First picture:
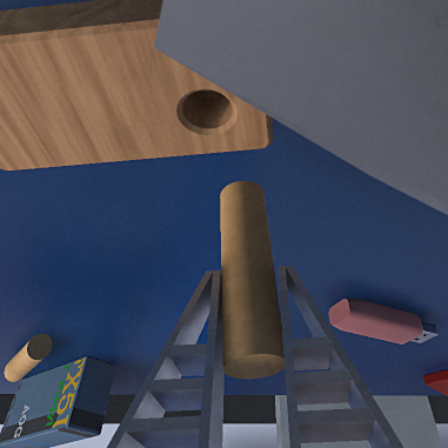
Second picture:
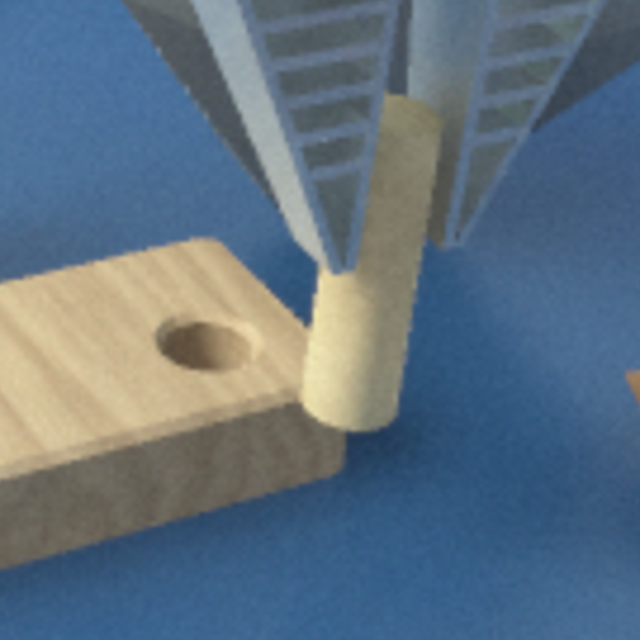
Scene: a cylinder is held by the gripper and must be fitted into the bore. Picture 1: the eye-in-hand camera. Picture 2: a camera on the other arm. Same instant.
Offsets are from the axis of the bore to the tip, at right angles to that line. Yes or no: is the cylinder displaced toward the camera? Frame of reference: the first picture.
No
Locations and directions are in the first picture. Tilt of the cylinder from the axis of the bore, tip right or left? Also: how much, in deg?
3.7° left
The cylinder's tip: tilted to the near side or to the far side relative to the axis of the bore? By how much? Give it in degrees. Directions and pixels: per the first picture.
1.5° to the far side
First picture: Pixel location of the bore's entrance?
x=207, y=113
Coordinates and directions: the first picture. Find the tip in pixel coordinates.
x=242, y=195
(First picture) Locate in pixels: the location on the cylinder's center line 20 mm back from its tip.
x=248, y=272
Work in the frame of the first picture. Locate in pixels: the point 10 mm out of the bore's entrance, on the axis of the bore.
x=203, y=145
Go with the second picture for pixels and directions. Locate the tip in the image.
x=348, y=403
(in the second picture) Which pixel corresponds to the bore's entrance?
x=208, y=341
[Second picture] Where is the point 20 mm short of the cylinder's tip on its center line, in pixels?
x=372, y=250
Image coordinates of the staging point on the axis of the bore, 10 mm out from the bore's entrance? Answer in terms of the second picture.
x=213, y=271
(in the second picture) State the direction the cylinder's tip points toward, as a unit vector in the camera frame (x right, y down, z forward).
[-0.09, 0.94, 0.33]
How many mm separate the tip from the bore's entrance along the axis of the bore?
5 mm
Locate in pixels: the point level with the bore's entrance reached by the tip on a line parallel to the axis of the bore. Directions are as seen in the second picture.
x=344, y=437
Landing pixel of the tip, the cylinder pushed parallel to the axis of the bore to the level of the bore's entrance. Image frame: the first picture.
x=242, y=180
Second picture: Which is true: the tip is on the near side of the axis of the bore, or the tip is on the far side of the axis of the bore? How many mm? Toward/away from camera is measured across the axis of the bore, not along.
17 mm to the near side
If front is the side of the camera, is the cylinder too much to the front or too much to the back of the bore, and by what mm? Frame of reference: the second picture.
Too much to the front, 17 mm.
